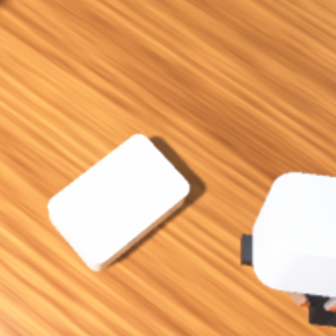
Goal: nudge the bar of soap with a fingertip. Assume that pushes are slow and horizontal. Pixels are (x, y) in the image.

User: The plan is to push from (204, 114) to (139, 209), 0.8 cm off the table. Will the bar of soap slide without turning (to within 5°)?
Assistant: No
